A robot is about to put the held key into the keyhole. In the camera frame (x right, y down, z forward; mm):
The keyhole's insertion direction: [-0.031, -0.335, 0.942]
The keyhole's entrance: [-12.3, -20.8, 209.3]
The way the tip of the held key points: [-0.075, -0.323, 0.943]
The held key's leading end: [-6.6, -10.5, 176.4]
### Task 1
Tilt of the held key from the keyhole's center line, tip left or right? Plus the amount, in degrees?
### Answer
2.5° left
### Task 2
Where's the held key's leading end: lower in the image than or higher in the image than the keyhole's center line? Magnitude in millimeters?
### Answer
1.3 mm higher
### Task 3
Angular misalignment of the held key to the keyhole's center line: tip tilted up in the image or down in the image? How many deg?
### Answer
0.7° down
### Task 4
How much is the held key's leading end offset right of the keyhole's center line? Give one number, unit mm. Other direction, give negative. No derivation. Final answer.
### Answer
+4.6
